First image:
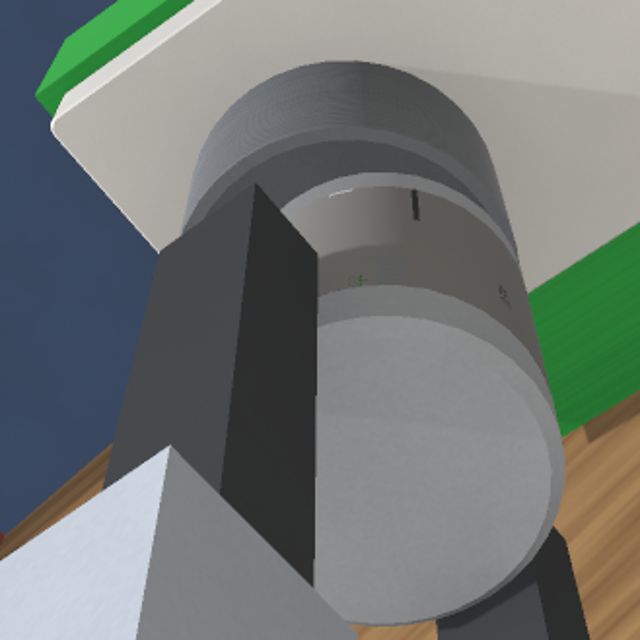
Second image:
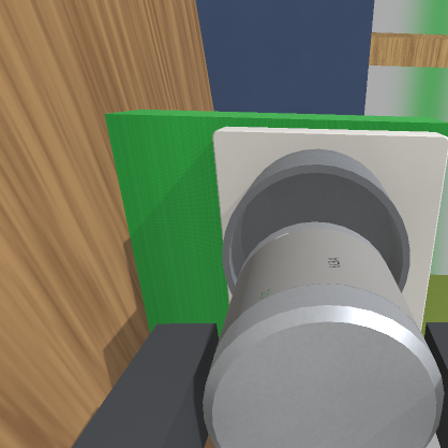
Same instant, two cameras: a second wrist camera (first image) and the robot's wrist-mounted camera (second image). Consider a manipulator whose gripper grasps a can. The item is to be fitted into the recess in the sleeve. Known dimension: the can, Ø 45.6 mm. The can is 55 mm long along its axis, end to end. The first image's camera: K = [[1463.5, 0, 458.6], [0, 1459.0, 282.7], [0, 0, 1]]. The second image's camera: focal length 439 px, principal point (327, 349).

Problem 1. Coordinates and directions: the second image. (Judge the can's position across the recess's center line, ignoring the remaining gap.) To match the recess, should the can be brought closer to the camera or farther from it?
Closer

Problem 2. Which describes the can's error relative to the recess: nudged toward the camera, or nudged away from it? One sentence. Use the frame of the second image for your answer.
It's nudged away from the camera.

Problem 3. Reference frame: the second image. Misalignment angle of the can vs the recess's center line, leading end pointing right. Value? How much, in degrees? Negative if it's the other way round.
-3

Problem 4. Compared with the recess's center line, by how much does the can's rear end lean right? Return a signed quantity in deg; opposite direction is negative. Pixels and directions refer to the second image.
3
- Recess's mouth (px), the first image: (348, 290)
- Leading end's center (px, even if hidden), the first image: (381, 302)
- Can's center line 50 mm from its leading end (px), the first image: (385, 465)
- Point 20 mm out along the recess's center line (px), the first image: (350, 347)
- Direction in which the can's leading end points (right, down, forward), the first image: [-0.06, -0.40, 0.91]
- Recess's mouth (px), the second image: (316, 264)
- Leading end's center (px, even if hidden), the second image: (315, 298)
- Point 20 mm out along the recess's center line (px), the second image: (316, 290)
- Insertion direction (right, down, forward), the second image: [-0.02, -0.51, 0.86]
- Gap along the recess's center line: 11.3 mm
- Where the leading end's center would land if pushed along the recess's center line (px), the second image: (315, 283)
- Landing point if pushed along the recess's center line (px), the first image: (379, 272)

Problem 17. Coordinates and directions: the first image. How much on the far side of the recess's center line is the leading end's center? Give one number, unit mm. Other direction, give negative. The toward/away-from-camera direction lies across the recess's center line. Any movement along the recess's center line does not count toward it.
-3.1

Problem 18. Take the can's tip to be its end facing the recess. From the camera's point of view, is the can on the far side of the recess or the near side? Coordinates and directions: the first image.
The near side
